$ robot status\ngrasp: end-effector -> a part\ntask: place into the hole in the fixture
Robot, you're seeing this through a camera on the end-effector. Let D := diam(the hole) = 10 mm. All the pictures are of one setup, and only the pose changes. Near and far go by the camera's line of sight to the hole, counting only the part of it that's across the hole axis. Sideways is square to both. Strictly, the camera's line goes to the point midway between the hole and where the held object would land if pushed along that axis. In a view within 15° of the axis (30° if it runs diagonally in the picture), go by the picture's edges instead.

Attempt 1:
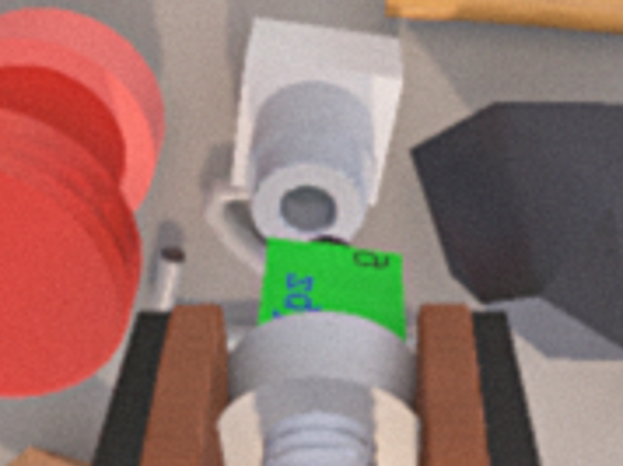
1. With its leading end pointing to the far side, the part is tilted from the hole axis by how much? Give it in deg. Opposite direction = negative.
0

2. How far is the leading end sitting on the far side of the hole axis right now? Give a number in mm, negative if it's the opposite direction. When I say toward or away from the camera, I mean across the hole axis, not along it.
-4

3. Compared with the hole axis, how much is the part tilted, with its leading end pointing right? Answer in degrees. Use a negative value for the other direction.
0

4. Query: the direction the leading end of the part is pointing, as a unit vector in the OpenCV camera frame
[0.00, -0.73, 0.69]

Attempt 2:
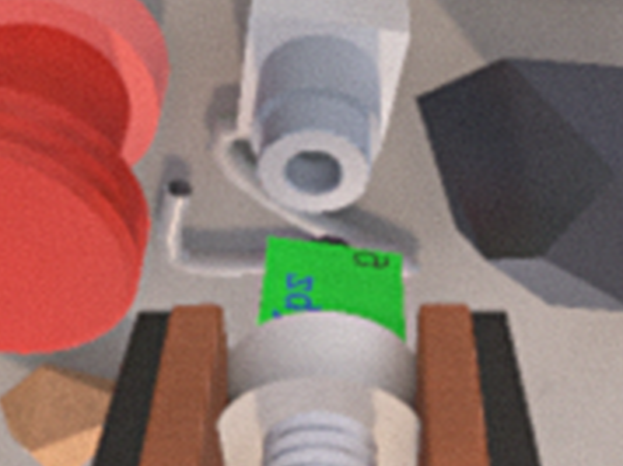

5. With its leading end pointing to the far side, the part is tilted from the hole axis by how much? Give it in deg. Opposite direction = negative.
9

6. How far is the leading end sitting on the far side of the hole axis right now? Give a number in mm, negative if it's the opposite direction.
-3

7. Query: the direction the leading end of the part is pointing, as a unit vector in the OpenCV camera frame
[0.00, -0.73, 0.69]

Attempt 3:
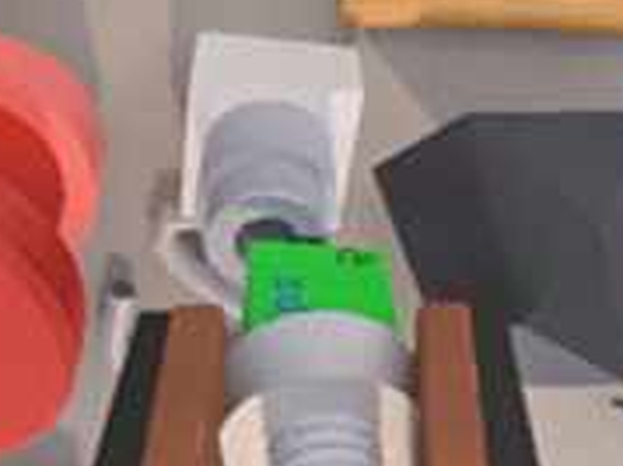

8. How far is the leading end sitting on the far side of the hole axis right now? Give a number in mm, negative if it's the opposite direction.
1

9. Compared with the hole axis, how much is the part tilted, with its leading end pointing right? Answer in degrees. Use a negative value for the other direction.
-2

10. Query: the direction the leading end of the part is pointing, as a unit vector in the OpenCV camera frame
[-0.10, -0.72, 0.68]

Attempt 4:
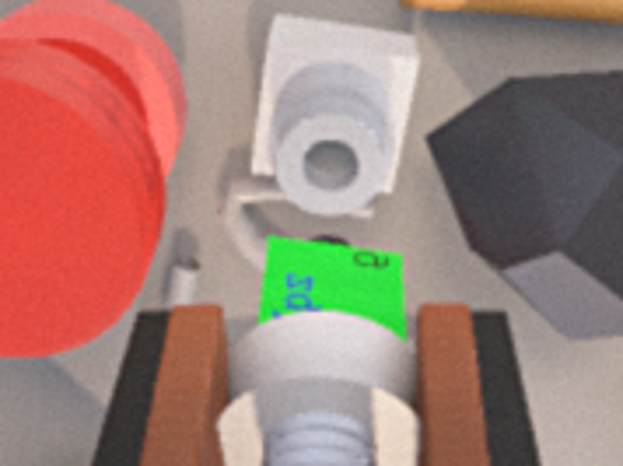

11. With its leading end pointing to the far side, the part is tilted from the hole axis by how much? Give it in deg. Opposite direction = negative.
-10

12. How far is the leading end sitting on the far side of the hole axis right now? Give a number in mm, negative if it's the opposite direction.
5

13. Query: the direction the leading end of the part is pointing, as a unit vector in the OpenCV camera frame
[0.00, -0.73, 0.69]

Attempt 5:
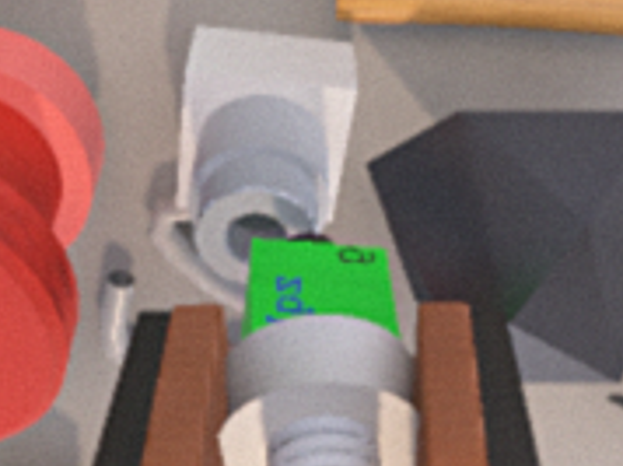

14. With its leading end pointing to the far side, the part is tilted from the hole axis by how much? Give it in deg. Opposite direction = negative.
-1

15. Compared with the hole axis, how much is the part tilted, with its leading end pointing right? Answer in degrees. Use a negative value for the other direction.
-3

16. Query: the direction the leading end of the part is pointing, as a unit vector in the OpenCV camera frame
[-0.09, -0.75, 0.66]

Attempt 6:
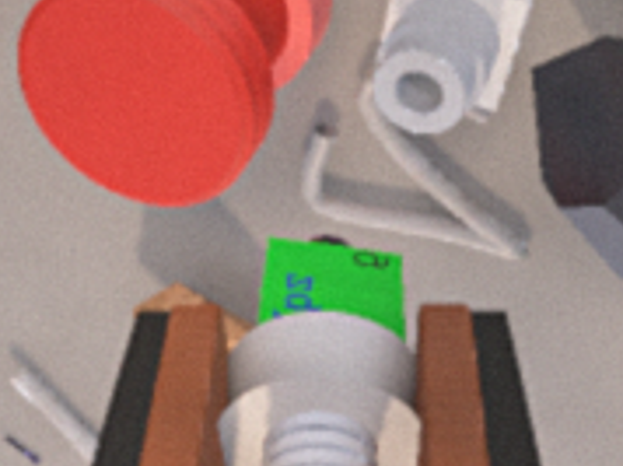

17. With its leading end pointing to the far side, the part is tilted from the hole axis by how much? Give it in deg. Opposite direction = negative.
9

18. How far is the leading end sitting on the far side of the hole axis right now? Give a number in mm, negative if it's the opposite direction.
-3

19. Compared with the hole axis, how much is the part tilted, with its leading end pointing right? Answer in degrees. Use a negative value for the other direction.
-16

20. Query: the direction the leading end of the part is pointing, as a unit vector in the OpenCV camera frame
[0.00, -0.73, 0.69]

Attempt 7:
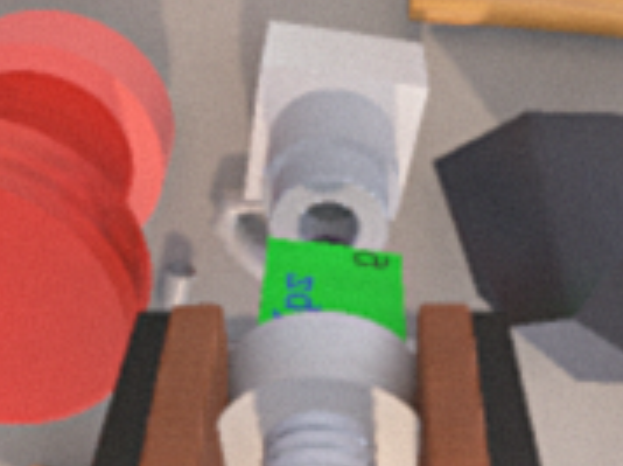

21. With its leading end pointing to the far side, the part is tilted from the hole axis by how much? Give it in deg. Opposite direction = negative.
0

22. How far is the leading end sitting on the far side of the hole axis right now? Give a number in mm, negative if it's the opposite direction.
0

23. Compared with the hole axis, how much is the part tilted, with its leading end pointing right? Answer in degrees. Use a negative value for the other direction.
0

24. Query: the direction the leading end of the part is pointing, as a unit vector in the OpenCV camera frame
[0.00, -0.73, 0.69]
